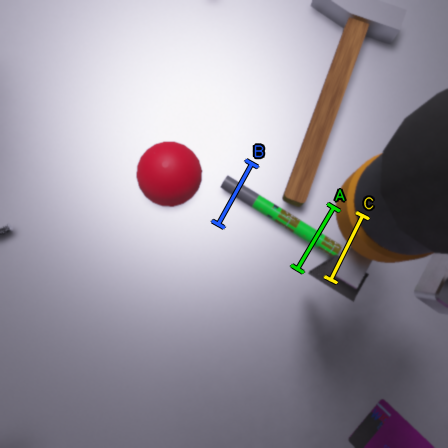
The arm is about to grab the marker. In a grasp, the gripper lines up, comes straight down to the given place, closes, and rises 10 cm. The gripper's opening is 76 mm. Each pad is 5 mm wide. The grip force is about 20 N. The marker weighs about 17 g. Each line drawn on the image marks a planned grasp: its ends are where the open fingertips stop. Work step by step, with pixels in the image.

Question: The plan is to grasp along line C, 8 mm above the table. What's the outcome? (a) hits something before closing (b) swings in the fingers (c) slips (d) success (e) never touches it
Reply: Open fingertips: (330, 279) and (362, 215)
Way in: clear.
Between the pads: nothing. They close 3 mm to the side of it.
Answer: e
